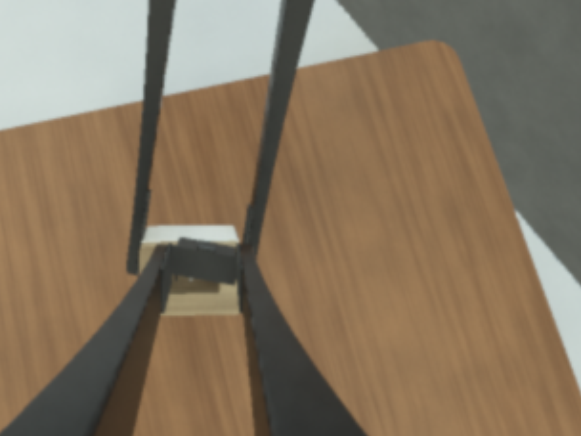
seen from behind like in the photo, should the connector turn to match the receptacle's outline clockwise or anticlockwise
anticlockwise
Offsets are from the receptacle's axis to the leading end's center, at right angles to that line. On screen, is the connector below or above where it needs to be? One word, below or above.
above
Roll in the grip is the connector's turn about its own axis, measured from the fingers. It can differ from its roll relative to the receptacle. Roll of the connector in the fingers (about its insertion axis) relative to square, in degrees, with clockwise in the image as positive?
11°
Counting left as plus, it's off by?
-4 mm
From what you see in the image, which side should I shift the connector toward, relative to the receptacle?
The left
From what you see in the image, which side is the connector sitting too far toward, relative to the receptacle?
The right
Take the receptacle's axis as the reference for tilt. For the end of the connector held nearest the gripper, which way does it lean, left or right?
left
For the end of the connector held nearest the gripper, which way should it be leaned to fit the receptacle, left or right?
right
